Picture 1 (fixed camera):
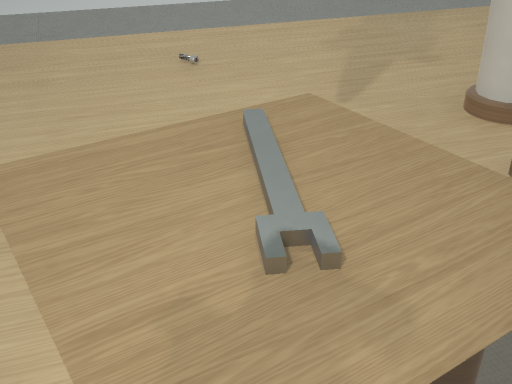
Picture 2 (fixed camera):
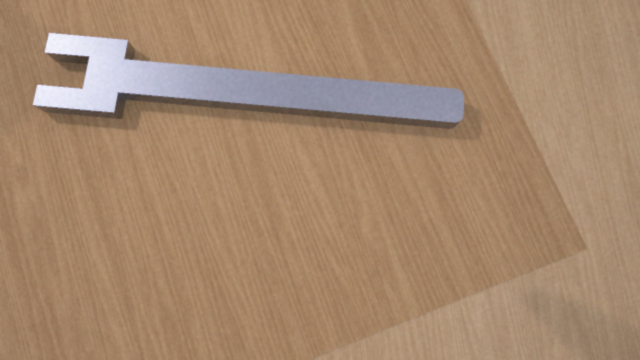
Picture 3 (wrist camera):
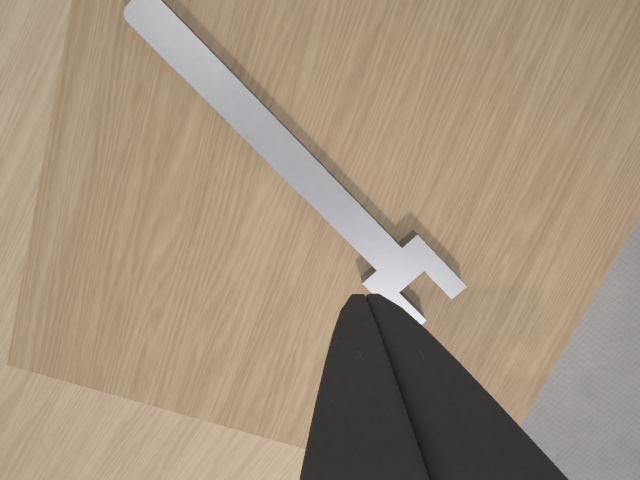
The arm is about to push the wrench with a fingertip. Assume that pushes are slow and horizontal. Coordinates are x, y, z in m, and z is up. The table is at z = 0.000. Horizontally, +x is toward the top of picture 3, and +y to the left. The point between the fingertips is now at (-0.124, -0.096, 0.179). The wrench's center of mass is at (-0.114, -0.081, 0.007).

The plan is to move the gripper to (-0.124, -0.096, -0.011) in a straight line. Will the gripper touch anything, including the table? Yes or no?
Yes
